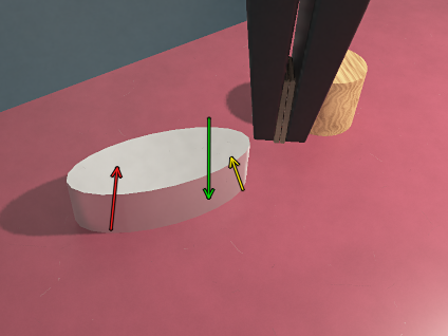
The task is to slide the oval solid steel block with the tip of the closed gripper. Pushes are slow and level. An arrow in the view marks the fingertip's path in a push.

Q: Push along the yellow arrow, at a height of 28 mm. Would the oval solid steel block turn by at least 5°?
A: Yes.

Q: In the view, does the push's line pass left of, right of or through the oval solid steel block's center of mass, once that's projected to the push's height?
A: Right of it

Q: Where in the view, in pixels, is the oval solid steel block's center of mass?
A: (163, 178)
